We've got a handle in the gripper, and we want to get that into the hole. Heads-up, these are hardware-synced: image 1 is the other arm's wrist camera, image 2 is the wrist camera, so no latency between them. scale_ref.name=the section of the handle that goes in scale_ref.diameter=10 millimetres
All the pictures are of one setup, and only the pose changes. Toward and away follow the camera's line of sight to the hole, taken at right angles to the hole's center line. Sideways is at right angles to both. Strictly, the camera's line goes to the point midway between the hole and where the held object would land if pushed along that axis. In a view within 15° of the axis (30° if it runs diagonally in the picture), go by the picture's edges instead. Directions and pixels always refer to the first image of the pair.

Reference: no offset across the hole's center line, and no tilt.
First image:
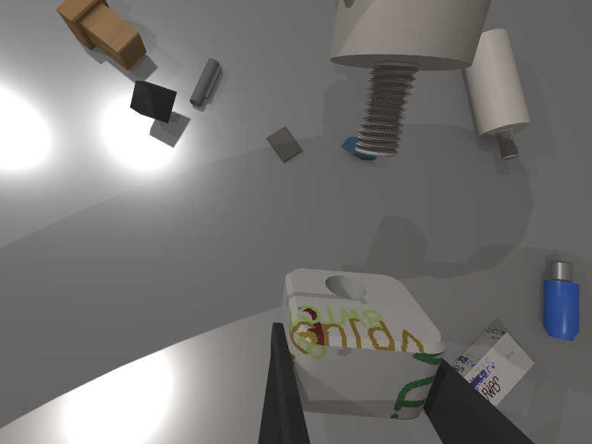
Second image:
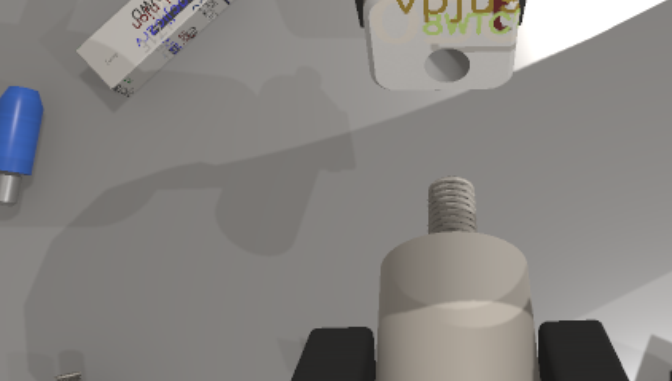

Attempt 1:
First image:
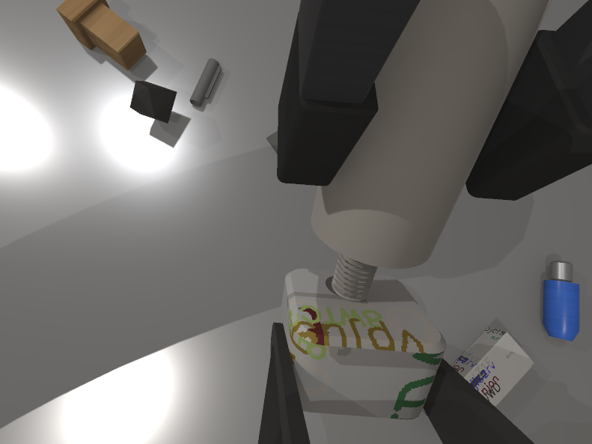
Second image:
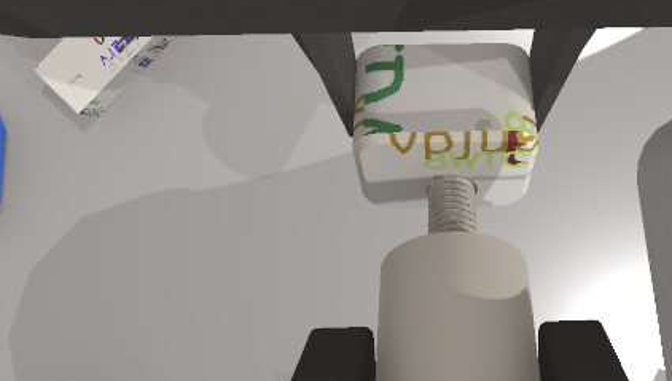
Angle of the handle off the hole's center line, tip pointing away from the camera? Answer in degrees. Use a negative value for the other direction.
9
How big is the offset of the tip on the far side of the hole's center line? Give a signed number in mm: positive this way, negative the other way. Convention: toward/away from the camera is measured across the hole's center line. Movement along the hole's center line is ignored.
-2
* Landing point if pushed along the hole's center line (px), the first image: (348, 291)
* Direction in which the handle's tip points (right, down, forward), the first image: [-0.08, 0.86, 0.50]

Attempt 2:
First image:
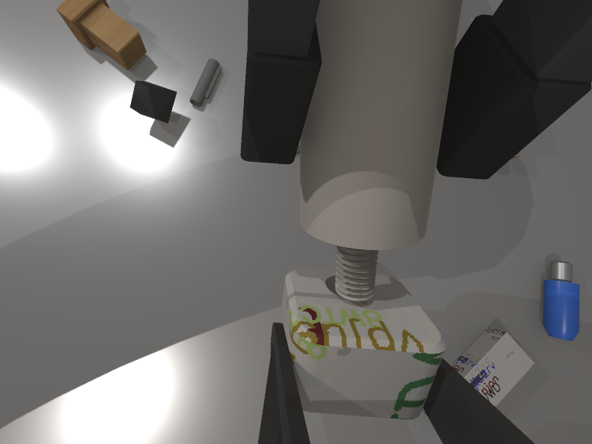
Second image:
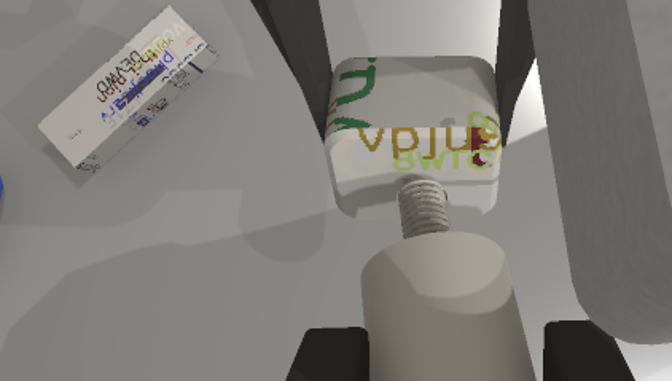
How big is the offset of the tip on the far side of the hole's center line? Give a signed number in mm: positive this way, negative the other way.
-5
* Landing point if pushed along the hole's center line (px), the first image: (351, 299)
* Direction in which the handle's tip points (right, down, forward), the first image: [0.06, 0.94, 0.34]

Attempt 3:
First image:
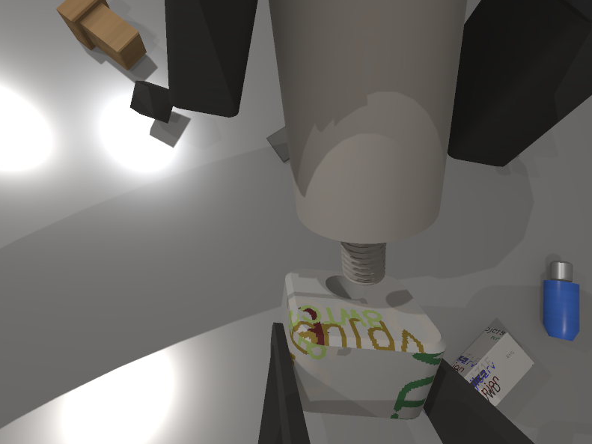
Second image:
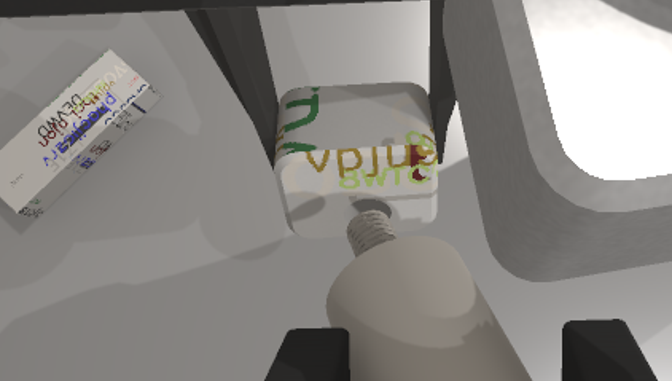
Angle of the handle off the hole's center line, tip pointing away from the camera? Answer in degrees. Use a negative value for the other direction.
15
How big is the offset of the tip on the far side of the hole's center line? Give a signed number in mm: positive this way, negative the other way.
-8
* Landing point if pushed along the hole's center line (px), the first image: (354, 307)
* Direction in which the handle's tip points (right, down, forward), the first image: [0.19, 0.85, 0.48]
